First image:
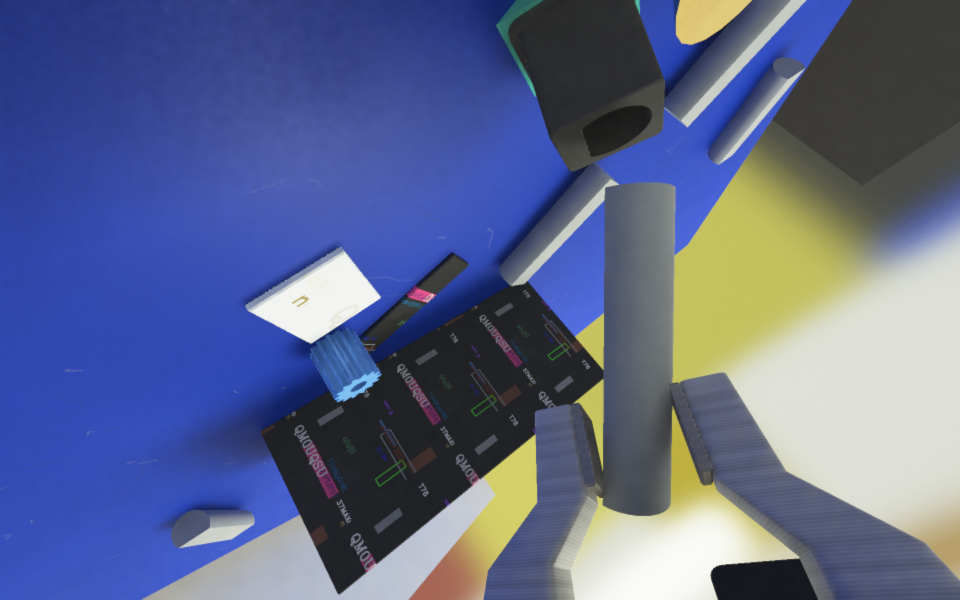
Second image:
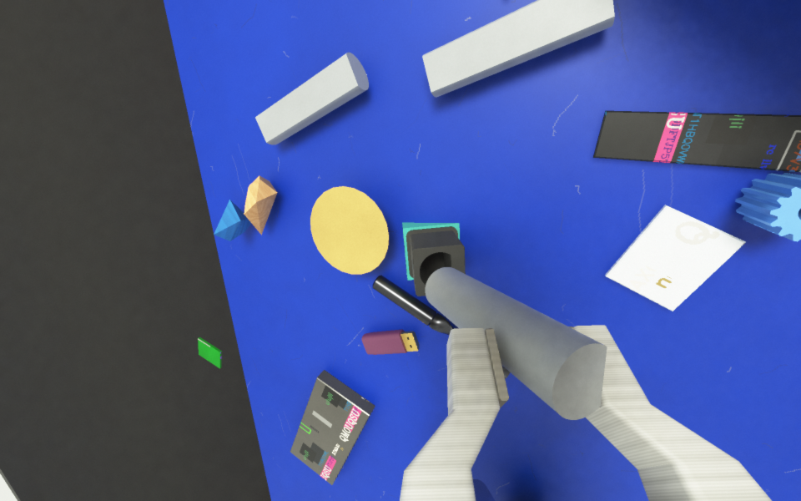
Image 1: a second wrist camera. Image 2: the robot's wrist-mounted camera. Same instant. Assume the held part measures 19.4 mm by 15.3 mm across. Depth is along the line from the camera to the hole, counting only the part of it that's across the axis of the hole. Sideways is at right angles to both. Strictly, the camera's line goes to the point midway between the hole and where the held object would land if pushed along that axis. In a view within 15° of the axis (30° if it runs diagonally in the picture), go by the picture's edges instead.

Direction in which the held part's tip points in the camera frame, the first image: [-0.01, -1.00, -0.05]
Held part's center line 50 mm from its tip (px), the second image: (518, 337)
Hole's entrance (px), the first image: (609, 134)
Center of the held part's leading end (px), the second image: (445, 287)
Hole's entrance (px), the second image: (439, 271)
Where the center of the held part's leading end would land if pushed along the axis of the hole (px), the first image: (608, 131)
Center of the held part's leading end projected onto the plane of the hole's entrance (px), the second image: (439, 273)
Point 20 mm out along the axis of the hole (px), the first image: (634, 207)
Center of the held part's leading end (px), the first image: (630, 193)

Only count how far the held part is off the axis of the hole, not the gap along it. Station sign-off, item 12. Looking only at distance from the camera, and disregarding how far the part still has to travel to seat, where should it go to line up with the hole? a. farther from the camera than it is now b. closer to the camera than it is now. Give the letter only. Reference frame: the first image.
a

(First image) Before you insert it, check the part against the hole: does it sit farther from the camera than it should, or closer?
Closer

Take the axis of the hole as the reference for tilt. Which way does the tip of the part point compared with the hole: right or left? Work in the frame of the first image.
Right

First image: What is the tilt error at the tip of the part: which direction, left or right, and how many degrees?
Right, 18°
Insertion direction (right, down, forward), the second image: [-0.02, -0.31, 0.95]
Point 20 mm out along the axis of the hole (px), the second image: (445, 288)

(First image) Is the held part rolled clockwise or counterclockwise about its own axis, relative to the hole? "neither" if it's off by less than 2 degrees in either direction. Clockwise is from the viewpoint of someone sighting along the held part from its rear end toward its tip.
Clockwise

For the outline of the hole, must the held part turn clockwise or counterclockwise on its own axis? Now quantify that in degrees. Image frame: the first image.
Counterclockwise, 4 degrees

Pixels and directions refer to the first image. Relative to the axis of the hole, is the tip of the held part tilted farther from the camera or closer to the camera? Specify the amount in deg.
Closer, 4 degrees

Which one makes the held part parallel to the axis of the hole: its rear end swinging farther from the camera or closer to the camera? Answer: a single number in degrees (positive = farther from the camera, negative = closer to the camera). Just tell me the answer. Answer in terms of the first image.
-4
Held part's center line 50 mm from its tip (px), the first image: (628, 398)

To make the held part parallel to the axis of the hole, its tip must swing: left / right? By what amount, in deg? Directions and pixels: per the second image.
Right, 18 degrees
